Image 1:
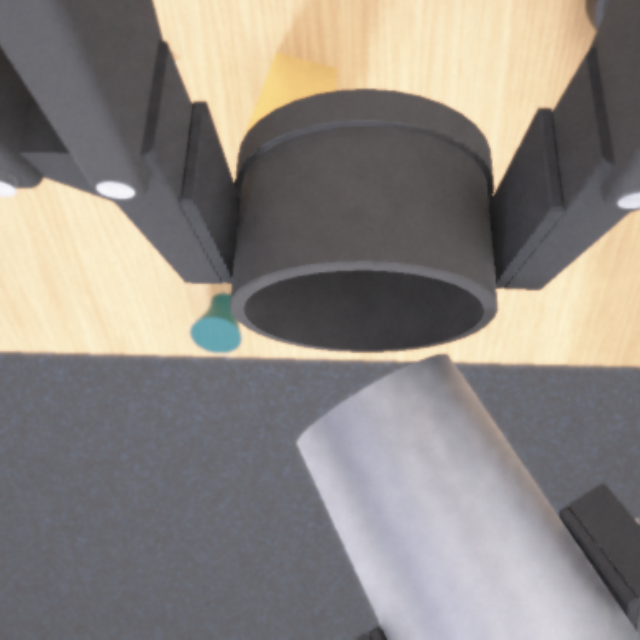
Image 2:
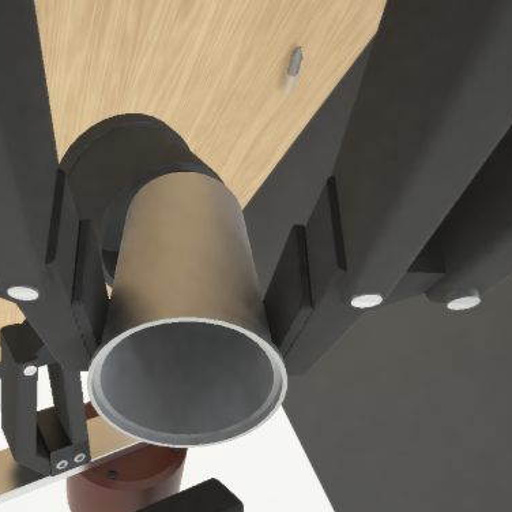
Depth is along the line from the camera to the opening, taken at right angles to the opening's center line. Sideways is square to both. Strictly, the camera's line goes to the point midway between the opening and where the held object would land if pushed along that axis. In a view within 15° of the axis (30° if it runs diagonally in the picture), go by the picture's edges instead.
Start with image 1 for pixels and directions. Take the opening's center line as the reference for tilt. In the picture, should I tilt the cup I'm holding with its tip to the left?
No
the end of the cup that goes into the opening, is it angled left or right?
left
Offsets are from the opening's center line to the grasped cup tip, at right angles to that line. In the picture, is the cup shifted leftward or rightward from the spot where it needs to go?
It's shifted rightward.
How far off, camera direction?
12.3 mm too far from the camera.
